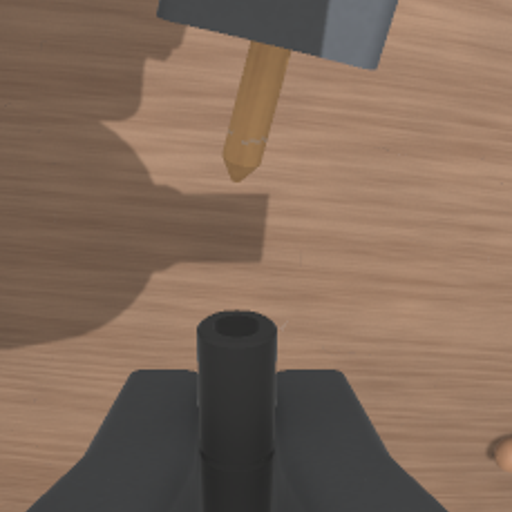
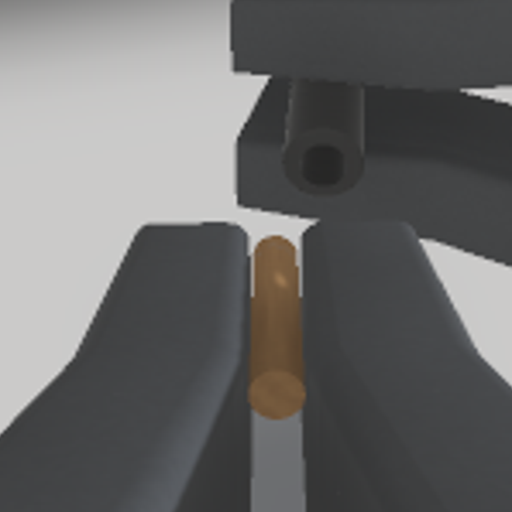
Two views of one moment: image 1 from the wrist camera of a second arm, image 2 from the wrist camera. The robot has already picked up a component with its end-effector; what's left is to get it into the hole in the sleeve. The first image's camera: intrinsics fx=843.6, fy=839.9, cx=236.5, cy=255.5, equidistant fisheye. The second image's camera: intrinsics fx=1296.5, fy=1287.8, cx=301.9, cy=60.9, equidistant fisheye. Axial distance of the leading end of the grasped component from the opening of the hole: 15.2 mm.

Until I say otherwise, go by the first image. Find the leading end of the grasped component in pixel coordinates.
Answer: (235, 180)
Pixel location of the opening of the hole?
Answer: (236, 325)
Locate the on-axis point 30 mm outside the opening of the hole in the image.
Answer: (236, 47)
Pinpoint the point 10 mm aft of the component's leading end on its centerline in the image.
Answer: (258, 92)
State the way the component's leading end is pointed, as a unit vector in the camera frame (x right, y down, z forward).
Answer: [-0.24, 0.87, 0.43]
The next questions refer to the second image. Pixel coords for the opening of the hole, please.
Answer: (323, 165)
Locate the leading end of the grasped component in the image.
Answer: (275, 246)
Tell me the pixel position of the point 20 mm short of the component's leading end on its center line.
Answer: (276, 333)
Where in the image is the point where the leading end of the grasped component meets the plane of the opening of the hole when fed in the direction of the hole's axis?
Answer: (283, 166)
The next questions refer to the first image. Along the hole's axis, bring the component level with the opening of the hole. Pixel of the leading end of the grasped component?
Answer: (235, 309)
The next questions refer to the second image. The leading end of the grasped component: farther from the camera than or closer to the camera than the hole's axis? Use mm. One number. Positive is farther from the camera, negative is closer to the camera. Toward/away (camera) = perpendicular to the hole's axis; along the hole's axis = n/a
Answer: 0
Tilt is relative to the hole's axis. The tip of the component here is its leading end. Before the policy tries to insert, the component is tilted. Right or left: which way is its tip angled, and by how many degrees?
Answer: Left, 3 degrees
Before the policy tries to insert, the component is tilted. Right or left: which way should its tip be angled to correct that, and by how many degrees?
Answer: Right, 3 degrees
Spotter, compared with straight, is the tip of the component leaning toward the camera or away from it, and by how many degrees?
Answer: Away from the camera, 14°
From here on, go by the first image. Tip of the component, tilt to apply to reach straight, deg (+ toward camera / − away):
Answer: 4°
